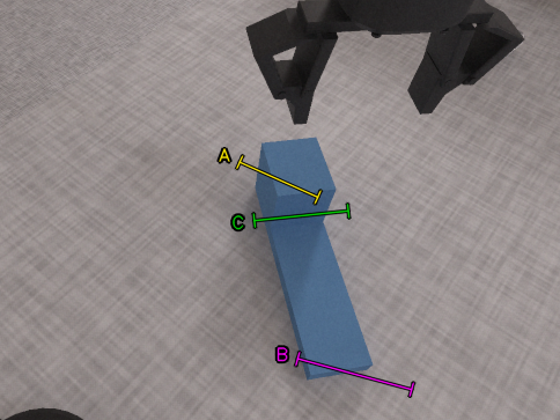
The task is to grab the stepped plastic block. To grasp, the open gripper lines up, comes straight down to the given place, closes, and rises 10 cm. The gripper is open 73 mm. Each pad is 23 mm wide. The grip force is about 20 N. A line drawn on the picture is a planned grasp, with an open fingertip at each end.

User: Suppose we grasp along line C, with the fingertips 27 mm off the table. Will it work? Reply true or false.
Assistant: true
